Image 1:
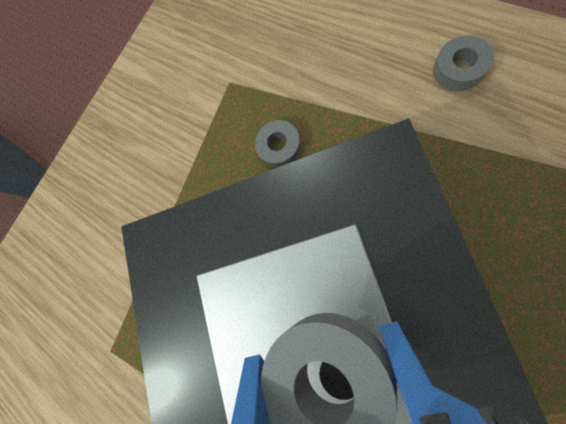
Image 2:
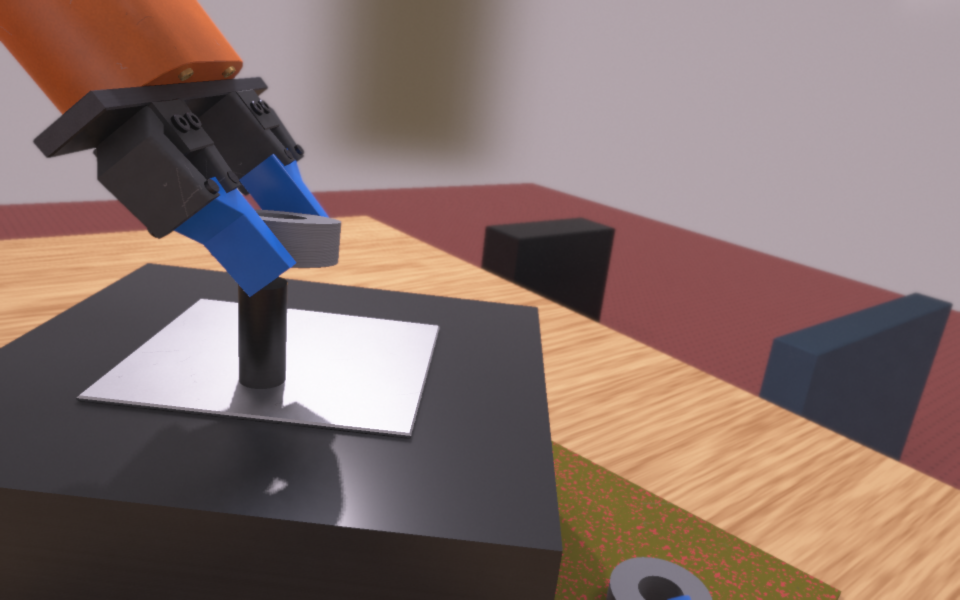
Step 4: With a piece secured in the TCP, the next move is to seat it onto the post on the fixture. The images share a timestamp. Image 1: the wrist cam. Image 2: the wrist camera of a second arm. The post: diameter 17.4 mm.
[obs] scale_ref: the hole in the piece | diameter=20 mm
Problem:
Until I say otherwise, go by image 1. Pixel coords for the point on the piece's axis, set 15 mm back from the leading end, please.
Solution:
(323, 393)

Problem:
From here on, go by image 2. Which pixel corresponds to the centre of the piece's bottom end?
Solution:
(275, 258)

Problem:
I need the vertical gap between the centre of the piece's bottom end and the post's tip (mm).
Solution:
9.2 mm

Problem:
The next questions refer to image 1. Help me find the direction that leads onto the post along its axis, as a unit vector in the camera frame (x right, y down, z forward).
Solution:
[0.23, 0.17, 0.96]

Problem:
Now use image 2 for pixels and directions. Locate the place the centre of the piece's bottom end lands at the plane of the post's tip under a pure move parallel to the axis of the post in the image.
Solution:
(275, 282)

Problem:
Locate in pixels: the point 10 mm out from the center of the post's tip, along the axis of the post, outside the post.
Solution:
(263, 255)

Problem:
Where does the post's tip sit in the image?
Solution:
(263, 282)

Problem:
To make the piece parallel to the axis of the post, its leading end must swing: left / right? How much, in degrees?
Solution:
Right, 3 deg

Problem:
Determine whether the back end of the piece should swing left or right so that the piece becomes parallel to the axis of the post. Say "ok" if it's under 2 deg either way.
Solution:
Left

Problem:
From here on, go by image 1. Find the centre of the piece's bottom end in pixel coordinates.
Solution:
(333, 374)

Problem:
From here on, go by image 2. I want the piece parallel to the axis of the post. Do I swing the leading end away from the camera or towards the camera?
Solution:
Away

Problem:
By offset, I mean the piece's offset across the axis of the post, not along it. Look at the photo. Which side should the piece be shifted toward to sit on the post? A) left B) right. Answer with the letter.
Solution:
A

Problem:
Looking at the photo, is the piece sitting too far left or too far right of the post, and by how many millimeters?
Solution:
Too far right, 4.4 mm

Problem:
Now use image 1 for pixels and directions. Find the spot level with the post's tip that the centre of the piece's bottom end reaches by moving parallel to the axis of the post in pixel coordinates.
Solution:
(334, 365)

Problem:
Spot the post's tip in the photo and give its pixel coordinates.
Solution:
(340, 376)

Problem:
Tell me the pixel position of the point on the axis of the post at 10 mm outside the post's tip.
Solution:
(340, 386)

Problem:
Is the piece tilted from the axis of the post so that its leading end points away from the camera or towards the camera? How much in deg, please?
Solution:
Towards, 4 deg

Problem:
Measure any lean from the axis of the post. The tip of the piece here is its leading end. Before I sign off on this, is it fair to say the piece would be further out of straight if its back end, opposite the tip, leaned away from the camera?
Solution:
Yes
